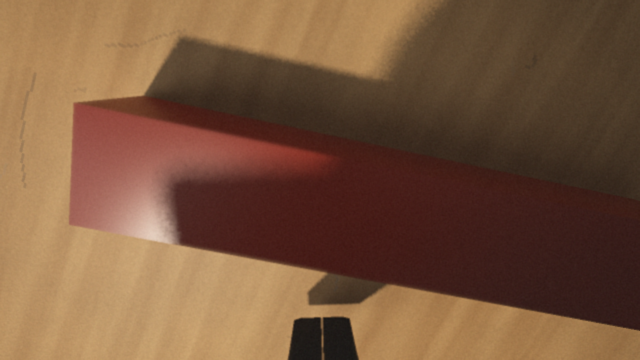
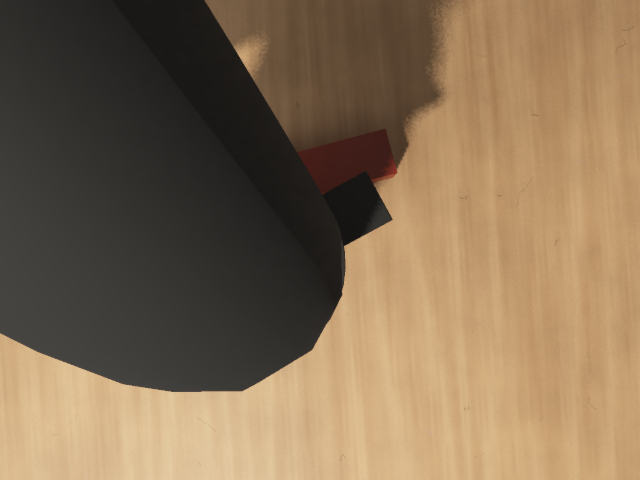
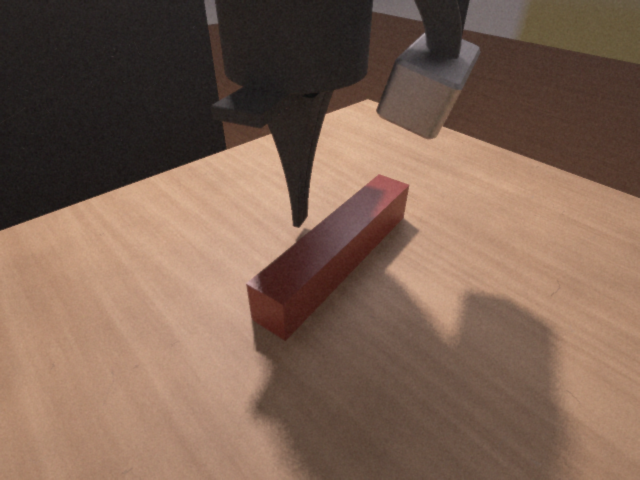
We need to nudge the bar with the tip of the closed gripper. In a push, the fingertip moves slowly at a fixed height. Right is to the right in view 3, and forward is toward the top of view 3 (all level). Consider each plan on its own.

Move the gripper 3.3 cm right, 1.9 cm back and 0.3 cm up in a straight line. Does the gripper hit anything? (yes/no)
yes

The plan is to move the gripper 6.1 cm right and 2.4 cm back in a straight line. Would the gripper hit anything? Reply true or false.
true

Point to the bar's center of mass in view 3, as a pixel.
(339, 244)

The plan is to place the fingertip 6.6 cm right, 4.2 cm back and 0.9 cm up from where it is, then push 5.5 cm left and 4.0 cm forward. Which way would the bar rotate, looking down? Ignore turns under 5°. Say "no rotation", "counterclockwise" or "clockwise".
counterclockwise

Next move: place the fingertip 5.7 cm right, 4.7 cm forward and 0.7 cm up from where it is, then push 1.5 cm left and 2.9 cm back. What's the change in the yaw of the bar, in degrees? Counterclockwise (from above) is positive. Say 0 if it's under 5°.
0

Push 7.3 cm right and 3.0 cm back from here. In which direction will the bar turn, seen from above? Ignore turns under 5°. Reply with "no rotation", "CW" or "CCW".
CW
